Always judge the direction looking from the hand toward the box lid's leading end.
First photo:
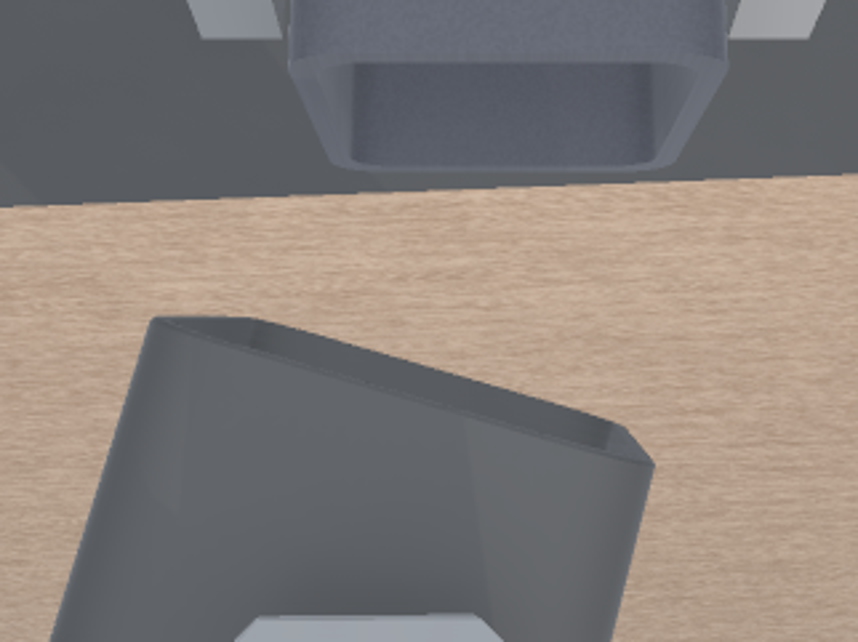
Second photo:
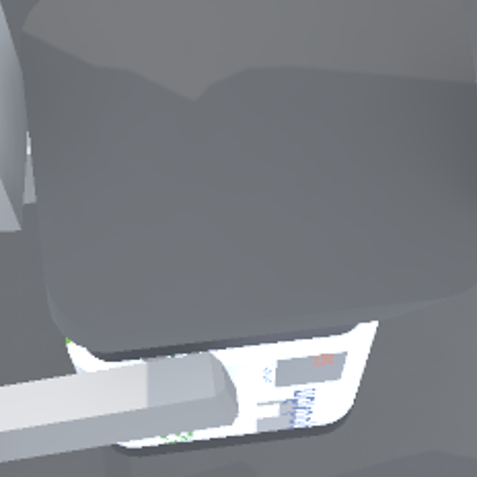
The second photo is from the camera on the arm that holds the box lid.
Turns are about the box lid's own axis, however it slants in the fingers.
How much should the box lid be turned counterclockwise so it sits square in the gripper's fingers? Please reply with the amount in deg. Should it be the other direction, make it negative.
-6.8
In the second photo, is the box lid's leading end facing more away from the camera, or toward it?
Away
